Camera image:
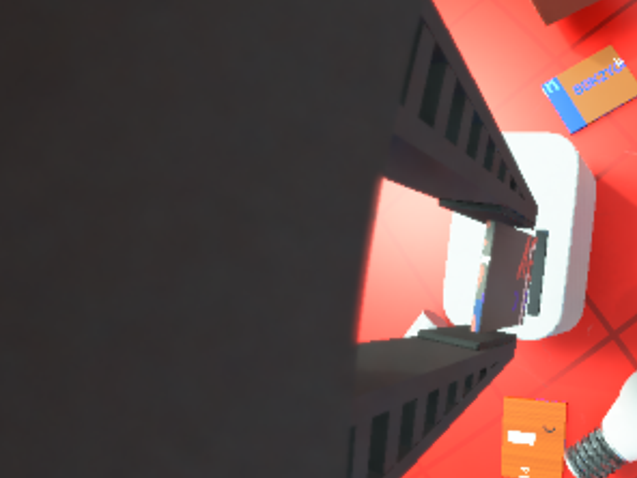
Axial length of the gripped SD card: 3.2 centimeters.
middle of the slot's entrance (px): [537, 272]
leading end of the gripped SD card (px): [526, 280]
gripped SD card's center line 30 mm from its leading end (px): [486, 276]
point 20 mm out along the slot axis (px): [517, 268]
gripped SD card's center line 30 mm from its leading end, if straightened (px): [486, 274]
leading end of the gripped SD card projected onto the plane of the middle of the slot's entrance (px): [539, 281]
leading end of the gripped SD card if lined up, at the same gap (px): [525, 270]
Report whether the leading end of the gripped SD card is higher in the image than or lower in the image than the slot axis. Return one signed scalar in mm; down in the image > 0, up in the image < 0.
+3
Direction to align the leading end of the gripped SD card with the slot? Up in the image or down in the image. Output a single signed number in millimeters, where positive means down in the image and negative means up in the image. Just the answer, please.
-3
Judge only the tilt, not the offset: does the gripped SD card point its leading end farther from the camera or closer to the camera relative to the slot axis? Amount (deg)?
0.0 degrees
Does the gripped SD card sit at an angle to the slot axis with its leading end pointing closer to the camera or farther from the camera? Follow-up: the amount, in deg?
0.0 degrees
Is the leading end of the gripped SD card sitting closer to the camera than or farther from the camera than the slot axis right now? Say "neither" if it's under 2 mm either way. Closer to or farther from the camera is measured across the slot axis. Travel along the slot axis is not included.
neither
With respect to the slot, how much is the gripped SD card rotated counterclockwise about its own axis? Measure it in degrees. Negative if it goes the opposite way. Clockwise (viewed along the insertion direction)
-2.7
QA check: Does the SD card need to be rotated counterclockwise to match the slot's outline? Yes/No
Yes
